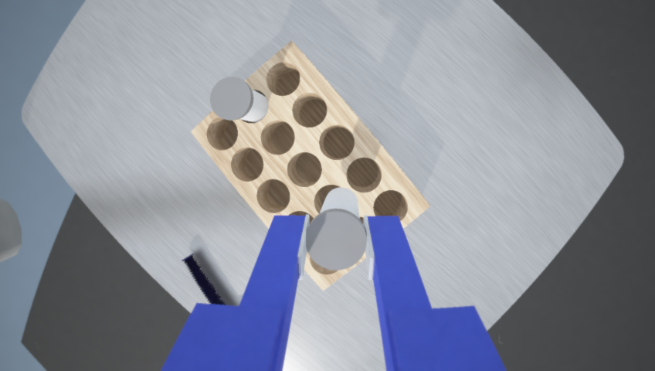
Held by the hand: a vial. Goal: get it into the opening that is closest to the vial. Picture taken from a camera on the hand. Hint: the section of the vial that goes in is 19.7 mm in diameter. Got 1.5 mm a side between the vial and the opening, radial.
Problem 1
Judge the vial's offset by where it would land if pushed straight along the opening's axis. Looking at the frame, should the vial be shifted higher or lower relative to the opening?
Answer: Lower
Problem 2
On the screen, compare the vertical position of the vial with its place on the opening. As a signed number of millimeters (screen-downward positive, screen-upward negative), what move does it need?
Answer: +2.0 mm
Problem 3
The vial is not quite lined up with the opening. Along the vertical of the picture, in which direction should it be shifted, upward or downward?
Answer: Downward
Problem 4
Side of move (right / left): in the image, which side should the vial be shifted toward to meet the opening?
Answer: Left
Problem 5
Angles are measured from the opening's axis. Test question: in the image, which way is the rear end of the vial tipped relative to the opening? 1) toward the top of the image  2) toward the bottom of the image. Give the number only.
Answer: 2
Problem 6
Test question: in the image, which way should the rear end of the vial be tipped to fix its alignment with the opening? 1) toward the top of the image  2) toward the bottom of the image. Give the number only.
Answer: 1
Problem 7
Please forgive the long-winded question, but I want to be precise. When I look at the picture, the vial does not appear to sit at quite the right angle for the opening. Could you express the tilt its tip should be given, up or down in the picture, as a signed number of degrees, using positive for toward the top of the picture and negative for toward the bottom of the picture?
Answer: -2°
